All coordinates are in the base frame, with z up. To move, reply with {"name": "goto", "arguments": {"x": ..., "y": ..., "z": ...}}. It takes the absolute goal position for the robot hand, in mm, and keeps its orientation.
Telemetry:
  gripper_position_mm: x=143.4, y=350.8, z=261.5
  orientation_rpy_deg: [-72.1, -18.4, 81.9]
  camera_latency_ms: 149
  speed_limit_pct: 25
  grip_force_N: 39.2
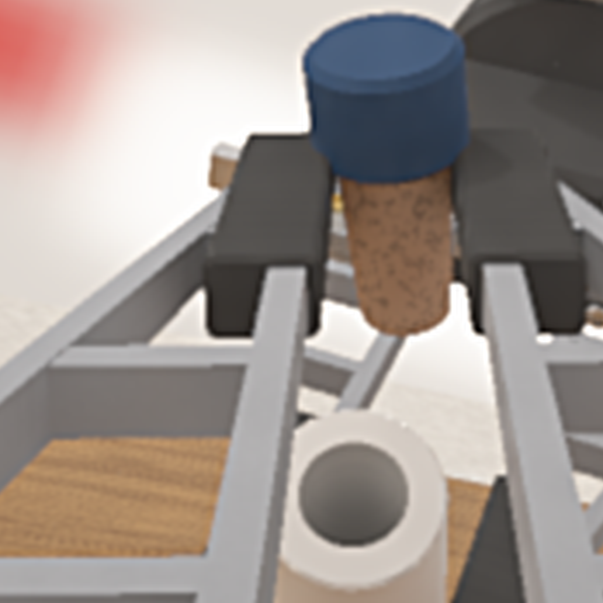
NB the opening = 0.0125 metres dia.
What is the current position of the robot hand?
x=143.4, y=350.8, z=261.5
